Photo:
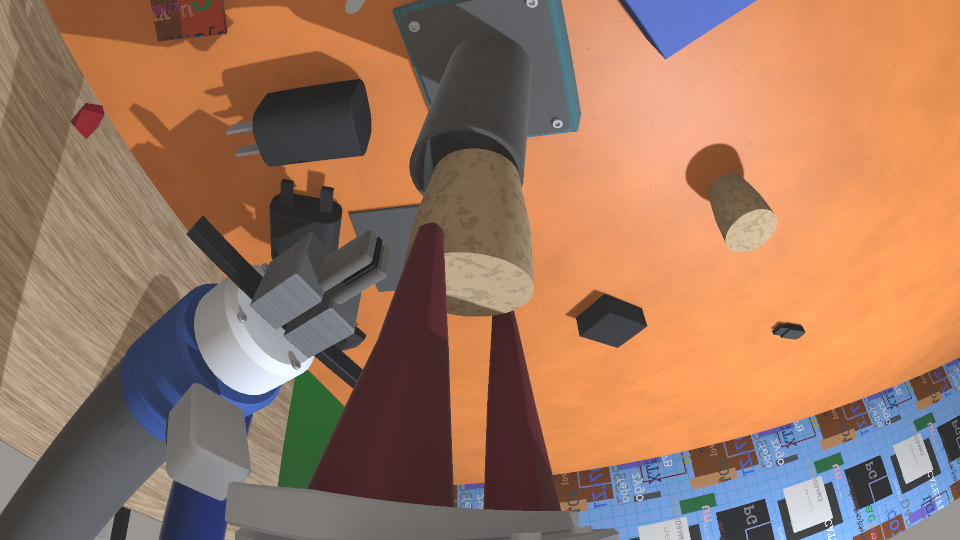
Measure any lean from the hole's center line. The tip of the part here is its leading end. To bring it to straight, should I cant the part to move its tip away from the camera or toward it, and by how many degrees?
Tip away from the camera, 7.8°
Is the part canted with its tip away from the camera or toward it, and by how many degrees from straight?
Tip toward the camera, 7.8°
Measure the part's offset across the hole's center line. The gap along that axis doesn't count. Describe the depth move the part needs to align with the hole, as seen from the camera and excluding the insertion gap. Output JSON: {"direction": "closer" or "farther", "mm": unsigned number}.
{"direction": "farther", "mm": 0.9}
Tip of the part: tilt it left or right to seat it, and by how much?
Right by 4.9°
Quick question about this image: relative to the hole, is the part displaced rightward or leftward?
It's displaced rightward.
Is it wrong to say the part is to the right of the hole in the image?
No
